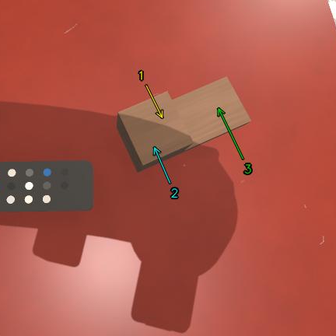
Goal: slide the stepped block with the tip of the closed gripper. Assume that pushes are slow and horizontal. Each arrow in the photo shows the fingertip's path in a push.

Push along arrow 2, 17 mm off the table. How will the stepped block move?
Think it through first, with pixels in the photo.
The push goes from (170, 183) to (154, 147).
In the photo, it goes mostly up.
The center of mass is at (168, 128).
The push's line passes left of the center of mass.
Pushing up, left of the center of mass, turns it clockwise.
Answer: It slides, and turns clockwise by about 20° (seen from above).
